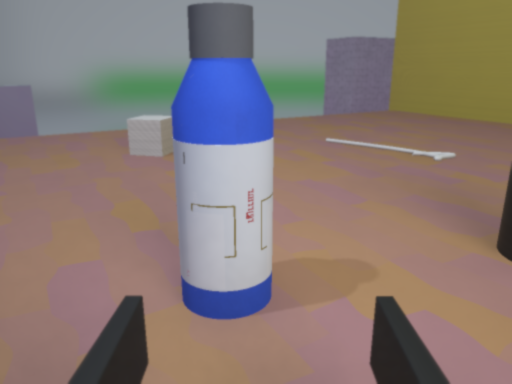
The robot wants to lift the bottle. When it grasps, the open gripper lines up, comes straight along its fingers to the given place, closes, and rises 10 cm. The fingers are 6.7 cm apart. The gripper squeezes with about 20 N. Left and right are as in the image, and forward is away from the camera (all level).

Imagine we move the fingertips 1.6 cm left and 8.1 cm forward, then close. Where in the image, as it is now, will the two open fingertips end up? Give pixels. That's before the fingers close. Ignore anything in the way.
(155, 228) and (295, 229)

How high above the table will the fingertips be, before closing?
3.9 cm

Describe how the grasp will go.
It's held firmly, and lifts cleanly.
